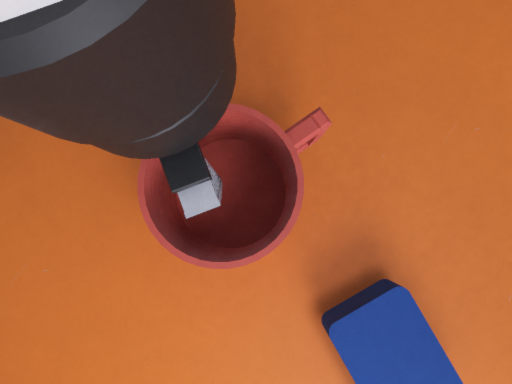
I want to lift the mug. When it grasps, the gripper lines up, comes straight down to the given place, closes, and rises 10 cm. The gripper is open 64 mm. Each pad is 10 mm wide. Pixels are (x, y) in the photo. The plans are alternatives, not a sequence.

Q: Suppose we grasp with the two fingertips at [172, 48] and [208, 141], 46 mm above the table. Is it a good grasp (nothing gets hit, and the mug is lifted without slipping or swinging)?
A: Yes

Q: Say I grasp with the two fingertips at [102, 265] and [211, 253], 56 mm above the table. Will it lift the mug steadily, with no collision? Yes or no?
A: No

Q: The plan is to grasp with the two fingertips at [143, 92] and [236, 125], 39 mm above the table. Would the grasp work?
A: No

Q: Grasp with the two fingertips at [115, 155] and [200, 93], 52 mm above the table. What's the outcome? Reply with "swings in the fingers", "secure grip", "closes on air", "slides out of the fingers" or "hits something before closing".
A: closes on air

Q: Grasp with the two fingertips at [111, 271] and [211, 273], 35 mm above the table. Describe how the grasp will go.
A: The fingers miss it, and close on air.
